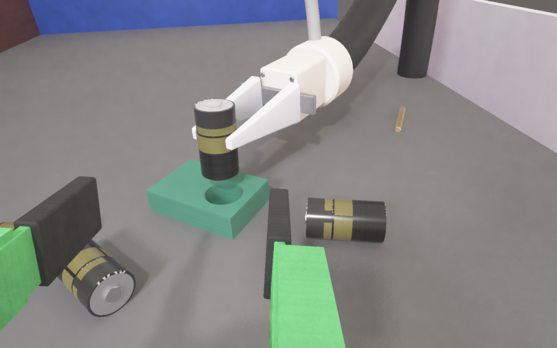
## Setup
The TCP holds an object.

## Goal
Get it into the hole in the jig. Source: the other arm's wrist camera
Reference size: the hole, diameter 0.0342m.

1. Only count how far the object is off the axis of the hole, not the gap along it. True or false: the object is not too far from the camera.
False
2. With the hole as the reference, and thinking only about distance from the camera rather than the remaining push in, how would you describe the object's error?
Further from the camera than the target
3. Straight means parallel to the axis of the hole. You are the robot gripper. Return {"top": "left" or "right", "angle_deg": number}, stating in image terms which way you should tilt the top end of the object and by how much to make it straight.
{"top": "left", "angle_deg": 2}
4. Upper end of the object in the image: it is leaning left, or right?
right
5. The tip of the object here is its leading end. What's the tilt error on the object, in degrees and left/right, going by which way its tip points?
2° left
